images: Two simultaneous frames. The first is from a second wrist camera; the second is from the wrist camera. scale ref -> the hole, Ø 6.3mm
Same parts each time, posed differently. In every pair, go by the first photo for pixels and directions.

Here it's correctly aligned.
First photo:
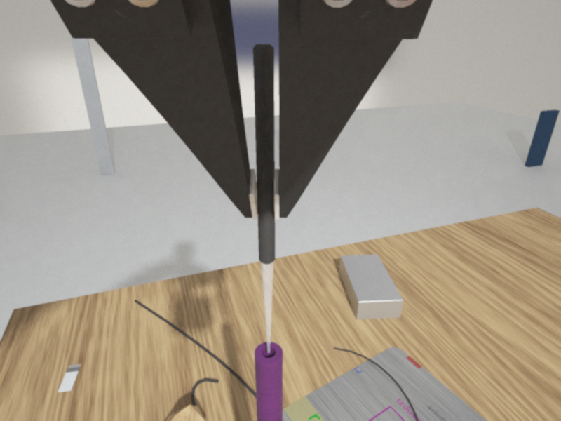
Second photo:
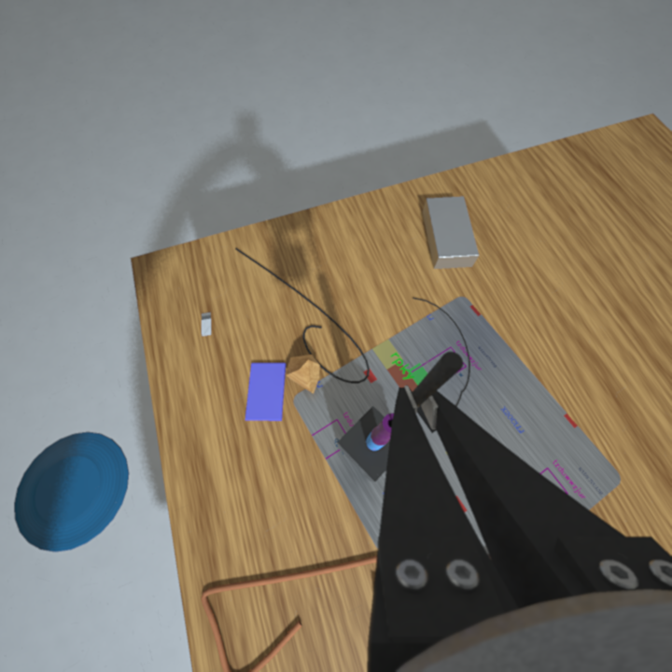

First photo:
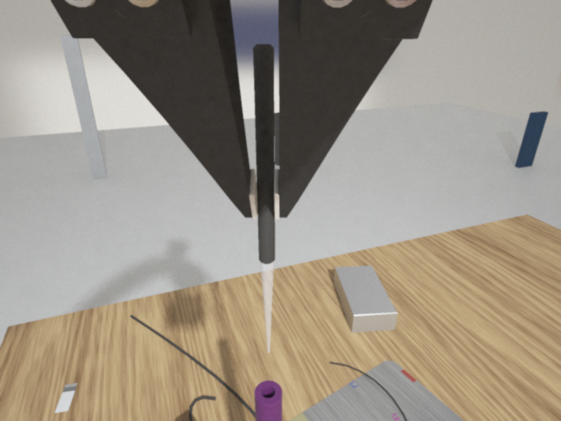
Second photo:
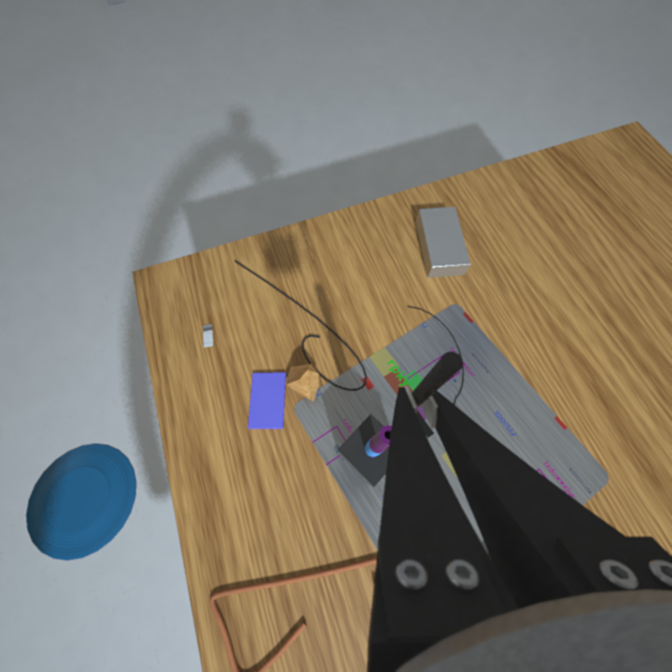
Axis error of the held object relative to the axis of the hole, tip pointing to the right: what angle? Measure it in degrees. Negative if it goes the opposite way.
0
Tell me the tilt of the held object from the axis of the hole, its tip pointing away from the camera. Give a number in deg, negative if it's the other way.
0
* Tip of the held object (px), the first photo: (268, 352)
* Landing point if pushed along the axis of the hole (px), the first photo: (269, 382)
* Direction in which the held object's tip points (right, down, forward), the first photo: [0.00, 0.90, 0.43]
